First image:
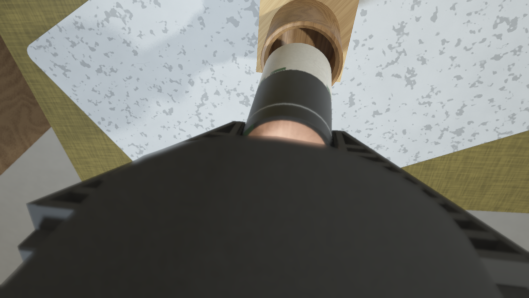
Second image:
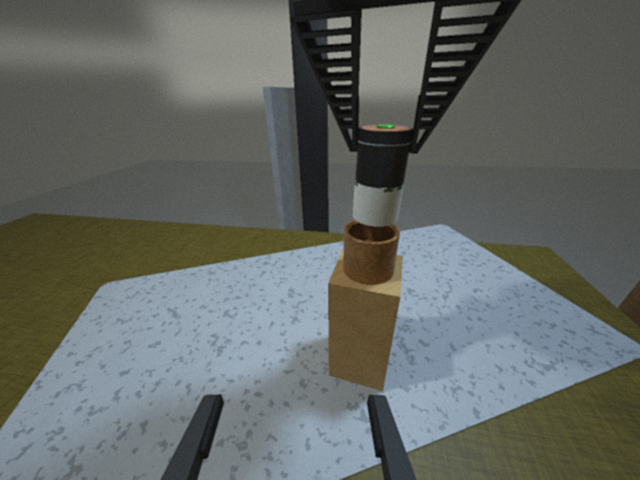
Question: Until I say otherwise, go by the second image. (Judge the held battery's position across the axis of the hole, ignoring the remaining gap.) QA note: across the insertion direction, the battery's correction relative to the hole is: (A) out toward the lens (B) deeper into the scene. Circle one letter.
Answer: A

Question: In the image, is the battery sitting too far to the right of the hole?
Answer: Yes

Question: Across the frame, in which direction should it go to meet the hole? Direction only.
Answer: left

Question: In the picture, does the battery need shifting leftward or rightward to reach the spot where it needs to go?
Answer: It needs shifting leftward.
